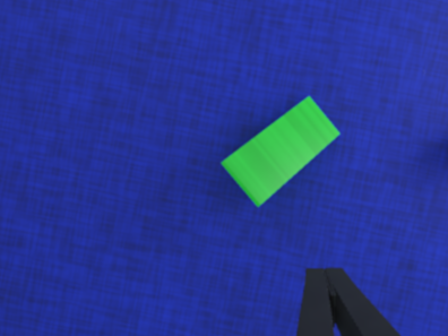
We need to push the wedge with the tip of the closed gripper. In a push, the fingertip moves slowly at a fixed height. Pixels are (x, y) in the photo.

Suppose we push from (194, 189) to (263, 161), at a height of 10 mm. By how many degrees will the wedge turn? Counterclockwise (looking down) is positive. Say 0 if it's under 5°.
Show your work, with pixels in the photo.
In the photo, it goes mostly right.
The center of mass is at (273, 157).
The push's line passes through the center of mass.
Pushing right, through the center of mass, slides it with almost no turn.
Answer: 0
